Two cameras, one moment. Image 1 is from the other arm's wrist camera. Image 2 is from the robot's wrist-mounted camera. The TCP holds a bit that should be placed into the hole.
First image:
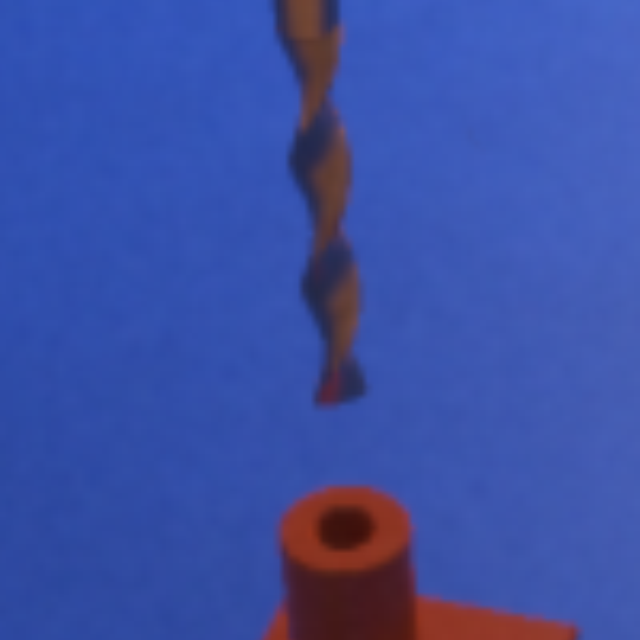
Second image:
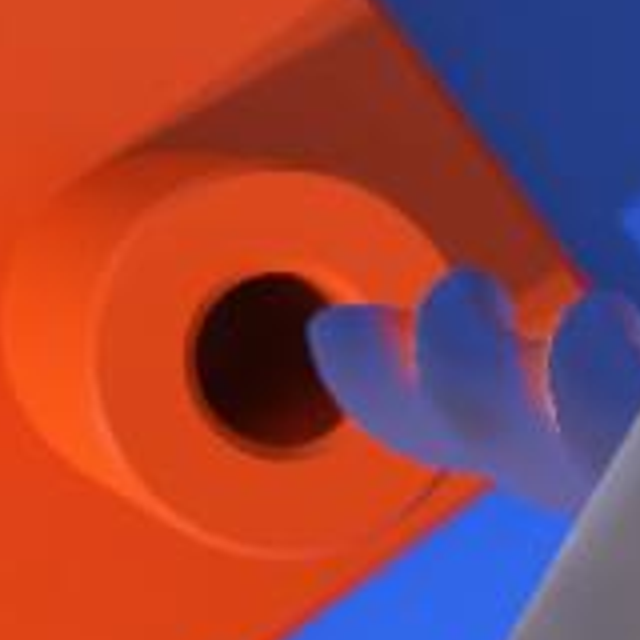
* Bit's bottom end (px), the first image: [339, 395]
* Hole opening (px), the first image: [344, 527]
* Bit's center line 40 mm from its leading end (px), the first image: [312, 77]
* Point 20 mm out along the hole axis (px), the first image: [332, 388]
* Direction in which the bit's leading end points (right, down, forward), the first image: [0.04, 0.72, 0.69]
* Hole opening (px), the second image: [284, 360]
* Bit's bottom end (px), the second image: [400, 352]
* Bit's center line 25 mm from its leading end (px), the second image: [601, 407]
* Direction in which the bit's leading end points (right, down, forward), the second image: [0.01, 0.07, 1.00]
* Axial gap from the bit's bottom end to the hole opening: 0.0200 m
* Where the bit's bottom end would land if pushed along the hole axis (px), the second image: [284, 319]
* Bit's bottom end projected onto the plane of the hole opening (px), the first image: [351, 534]
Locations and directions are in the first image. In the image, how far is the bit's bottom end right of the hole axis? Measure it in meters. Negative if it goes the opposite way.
0.0008
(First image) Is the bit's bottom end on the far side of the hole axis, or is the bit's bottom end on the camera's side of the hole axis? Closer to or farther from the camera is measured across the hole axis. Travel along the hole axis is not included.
Camera's side
